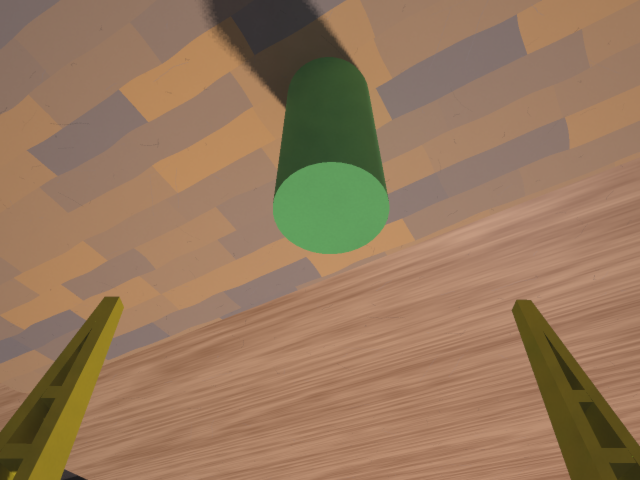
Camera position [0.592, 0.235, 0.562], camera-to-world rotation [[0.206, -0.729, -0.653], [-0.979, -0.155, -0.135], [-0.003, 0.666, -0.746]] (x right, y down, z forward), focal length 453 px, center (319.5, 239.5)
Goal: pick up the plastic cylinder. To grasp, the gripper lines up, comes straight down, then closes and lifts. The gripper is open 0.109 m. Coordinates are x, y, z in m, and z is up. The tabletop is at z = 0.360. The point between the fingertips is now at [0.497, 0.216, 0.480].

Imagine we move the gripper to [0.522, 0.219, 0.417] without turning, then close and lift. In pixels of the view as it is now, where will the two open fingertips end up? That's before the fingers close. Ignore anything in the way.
[167, 113] and [484, 116]

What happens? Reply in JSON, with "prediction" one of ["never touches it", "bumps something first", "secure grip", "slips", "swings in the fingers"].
{"prediction": "slips"}
